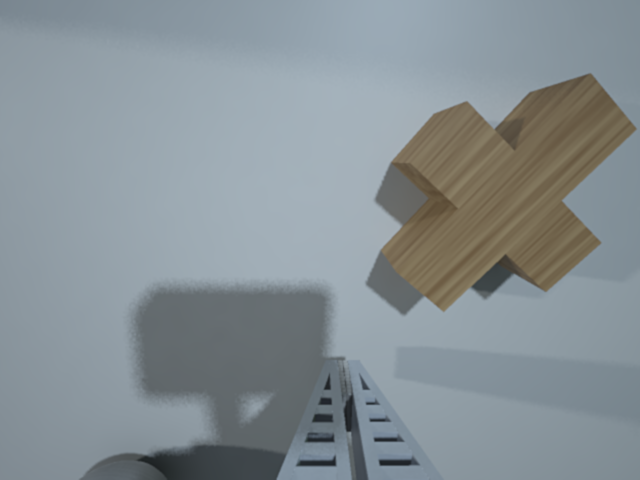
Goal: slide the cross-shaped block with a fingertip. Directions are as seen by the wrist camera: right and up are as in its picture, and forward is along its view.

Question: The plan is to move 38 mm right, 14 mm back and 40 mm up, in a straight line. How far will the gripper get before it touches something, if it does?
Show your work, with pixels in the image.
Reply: Path of the gripper's tip: (341, 377) to (458, 274)
Height above the table: 15 mm to 18 mm
After 34 mm, a finger hits the cross-shaped block at (440, 307).
Answer: About 34 mm

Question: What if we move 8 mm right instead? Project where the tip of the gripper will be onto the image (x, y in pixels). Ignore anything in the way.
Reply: (362, 377)

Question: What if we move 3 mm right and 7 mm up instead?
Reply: (349, 358)
